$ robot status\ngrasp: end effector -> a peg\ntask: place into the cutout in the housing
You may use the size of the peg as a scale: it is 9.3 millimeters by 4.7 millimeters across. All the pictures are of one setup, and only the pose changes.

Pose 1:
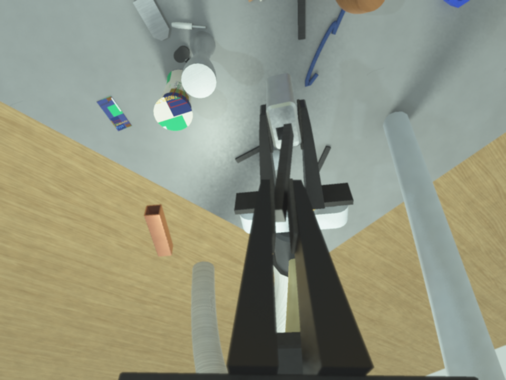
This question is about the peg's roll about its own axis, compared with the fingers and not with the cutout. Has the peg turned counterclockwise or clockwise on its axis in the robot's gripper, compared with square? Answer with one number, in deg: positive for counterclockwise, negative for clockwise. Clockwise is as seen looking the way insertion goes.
14

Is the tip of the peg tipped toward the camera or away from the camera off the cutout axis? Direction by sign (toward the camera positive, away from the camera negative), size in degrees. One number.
4

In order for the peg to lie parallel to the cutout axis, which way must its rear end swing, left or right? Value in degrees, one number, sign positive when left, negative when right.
-7

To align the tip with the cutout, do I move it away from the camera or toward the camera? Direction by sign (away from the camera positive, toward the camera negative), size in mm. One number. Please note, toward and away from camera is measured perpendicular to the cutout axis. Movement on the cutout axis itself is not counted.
8.3

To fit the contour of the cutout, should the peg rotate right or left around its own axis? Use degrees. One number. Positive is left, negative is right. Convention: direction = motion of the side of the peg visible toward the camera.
-1

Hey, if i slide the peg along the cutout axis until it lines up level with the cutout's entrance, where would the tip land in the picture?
(287, 121)

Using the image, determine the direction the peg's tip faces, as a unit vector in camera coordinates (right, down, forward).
[0.15, -0.72, 0.68]

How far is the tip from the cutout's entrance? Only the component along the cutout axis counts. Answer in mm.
10.4 mm

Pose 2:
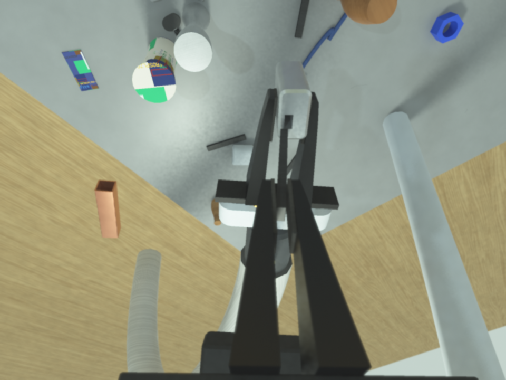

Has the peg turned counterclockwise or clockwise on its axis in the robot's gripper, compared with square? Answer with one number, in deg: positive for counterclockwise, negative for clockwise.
0

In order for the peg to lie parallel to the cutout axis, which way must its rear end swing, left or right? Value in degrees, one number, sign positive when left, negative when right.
-5

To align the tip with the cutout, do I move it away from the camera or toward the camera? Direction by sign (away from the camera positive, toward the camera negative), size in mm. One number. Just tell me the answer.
-7.0

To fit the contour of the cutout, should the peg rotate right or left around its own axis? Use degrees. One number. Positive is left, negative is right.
0

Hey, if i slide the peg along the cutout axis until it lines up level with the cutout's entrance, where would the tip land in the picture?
(283, 132)

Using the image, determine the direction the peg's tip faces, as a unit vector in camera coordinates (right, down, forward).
[0.10, -0.67, 0.74]

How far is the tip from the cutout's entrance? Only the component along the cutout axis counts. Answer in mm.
3.0 mm

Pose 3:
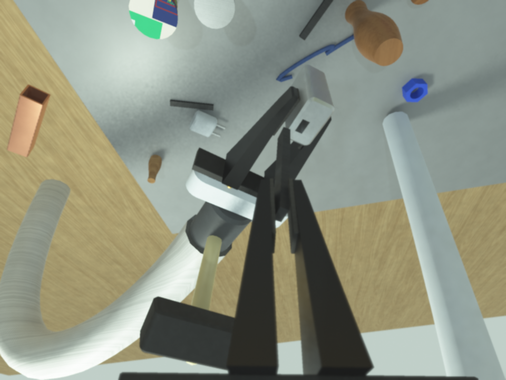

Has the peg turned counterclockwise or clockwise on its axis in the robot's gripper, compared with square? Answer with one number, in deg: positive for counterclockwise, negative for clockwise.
-20

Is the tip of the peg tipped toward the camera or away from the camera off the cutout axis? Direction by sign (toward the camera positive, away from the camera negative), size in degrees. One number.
-2

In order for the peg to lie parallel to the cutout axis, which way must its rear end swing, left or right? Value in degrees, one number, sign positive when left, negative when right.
-2

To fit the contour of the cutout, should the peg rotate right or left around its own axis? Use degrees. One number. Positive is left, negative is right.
-6

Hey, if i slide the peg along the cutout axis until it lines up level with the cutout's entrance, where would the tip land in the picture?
(283, 126)

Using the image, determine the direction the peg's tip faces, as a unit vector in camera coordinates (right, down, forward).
[0.10, -0.68, 0.73]

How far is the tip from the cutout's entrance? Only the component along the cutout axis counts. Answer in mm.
8.3 mm

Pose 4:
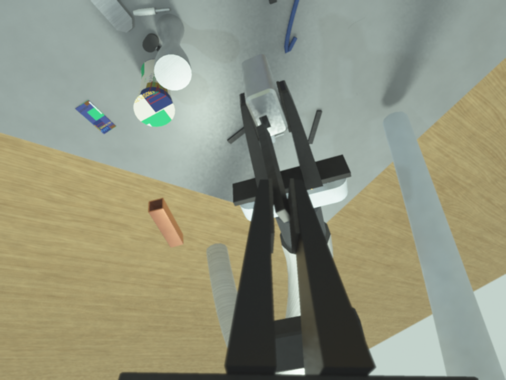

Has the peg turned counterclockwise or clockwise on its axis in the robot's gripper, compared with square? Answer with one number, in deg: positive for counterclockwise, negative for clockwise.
29

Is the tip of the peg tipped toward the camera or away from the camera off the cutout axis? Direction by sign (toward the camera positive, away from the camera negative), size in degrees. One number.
0

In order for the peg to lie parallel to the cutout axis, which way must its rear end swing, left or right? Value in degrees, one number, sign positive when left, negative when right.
2

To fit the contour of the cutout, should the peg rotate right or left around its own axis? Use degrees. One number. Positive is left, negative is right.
-8

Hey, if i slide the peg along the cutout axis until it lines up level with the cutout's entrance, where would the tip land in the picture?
(262, 122)

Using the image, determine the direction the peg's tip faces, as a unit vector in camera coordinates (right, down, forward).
[-0.12, -0.72, 0.69]

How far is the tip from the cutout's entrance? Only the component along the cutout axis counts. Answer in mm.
7.7 mm

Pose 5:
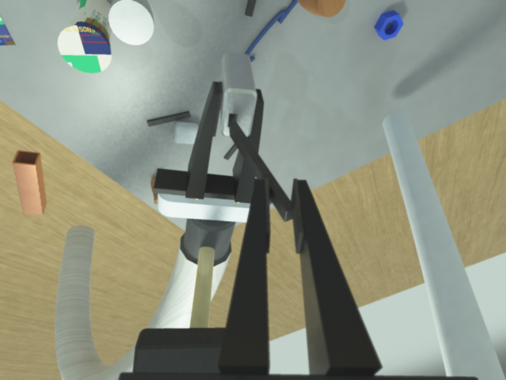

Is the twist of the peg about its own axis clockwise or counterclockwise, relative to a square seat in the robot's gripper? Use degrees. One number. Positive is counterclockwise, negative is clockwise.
-1

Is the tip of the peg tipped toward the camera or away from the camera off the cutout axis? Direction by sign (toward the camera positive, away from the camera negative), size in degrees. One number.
5

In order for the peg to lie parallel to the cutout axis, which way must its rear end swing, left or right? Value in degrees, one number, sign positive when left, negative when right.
20

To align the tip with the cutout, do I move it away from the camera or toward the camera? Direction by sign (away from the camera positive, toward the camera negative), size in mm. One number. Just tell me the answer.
-2.0

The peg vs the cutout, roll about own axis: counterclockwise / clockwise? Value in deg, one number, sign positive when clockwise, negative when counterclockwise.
-9

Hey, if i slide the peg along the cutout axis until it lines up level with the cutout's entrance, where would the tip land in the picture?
(232, 123)

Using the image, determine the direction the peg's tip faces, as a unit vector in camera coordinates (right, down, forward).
[-0.43, -0.71, 0.56]

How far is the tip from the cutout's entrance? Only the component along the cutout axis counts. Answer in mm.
5.3 mm

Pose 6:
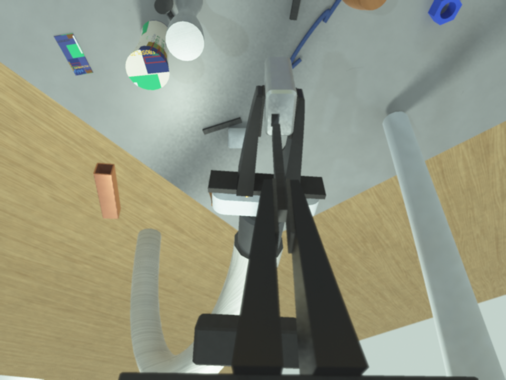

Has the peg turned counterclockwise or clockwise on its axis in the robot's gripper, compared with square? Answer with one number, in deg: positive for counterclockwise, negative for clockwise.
0

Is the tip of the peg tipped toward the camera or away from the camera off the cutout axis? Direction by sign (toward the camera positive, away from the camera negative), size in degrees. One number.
0

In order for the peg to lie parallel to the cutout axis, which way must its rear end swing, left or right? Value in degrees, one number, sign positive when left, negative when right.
0

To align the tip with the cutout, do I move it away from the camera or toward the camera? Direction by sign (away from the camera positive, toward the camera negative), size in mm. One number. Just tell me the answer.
0.0

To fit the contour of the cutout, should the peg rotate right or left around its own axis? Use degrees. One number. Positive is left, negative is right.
0

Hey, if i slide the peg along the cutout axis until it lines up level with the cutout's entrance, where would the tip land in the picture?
(275, 120)

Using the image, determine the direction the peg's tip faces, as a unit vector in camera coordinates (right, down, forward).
[0.01, -0.72, 0.69]

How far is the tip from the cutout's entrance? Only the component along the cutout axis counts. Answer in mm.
10.9 mm

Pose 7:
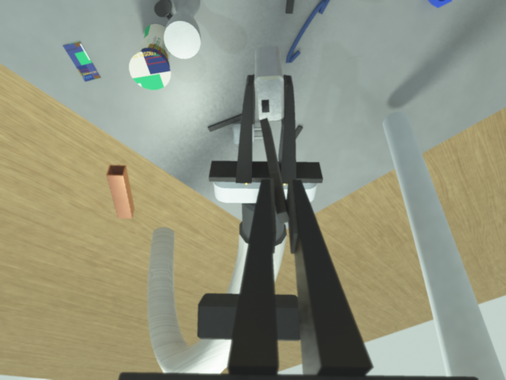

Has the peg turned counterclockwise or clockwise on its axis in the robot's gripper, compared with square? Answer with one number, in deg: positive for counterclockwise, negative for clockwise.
17

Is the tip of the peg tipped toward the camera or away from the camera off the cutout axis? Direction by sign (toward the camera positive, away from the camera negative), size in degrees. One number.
5

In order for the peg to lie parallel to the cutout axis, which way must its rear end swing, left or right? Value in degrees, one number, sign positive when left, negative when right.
6

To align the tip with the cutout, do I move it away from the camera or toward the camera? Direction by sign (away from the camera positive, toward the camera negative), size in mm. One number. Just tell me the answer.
3.4

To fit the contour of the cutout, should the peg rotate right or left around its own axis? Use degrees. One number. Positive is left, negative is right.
-13

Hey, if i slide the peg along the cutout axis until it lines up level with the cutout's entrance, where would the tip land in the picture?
(264, 101)

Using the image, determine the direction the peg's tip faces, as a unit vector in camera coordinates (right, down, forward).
[-0.10, -0.77, 0.63]

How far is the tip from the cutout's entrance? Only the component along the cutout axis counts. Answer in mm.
26.8 mm

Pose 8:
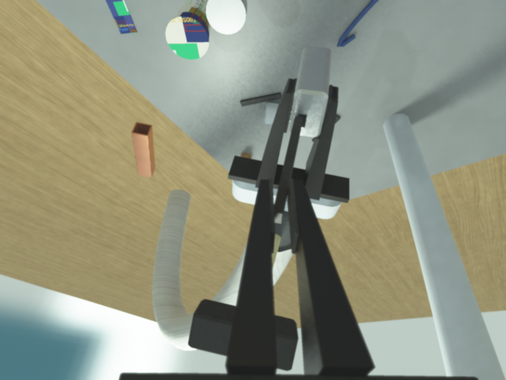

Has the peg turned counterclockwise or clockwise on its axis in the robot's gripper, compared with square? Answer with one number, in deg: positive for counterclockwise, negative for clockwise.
1

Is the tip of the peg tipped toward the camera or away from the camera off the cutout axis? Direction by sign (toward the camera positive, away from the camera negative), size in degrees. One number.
1

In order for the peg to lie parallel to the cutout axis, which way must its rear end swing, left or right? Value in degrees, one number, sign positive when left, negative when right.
-2

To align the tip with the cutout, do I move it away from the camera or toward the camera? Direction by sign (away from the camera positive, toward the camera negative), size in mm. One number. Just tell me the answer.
-0.7

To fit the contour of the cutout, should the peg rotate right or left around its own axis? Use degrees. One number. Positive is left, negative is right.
-1

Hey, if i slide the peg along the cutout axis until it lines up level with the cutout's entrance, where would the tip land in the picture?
(298, 121)

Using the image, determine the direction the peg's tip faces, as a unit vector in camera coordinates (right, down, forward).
[0.23, -0.78, 0.58]

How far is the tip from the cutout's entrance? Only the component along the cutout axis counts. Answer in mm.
1.1 mm
